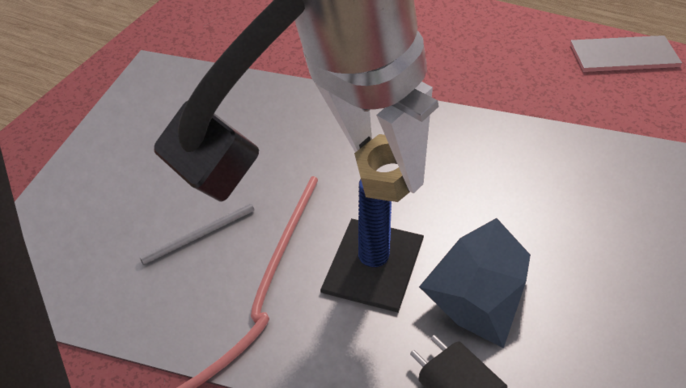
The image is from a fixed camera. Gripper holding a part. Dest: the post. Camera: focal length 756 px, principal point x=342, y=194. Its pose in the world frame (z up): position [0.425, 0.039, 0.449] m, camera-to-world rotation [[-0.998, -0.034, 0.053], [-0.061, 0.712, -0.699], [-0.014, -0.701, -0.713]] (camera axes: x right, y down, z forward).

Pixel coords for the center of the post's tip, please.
x=375, y=183
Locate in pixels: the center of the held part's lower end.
x=390, y=177
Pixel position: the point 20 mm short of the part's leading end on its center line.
x=386, y=158
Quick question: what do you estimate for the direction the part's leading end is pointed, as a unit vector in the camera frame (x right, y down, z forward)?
[0.19, 0.62, 0.76]
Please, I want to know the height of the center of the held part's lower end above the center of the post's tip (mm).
13 mm
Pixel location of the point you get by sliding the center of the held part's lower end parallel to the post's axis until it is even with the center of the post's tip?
x=389, y=191
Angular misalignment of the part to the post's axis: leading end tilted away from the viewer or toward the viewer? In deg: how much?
Away, 6 degrees
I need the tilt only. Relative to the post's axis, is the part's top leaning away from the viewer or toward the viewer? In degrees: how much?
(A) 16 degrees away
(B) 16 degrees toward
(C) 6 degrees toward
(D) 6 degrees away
C
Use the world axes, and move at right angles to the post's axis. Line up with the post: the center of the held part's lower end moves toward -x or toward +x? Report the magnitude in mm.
+x, 10 mm
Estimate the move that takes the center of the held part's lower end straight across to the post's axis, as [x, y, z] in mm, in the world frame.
[10.1, -7.5, 0.0]
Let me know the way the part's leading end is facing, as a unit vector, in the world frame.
[-0.17, -0.10, -0.98]
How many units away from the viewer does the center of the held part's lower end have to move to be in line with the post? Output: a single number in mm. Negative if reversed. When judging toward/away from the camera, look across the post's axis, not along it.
8
